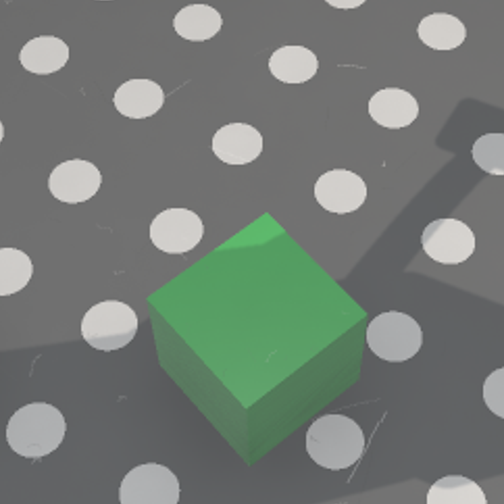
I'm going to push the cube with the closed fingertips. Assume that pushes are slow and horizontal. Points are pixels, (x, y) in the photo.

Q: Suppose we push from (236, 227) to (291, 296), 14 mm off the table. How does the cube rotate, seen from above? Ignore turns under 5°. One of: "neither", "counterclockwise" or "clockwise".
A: clockwise
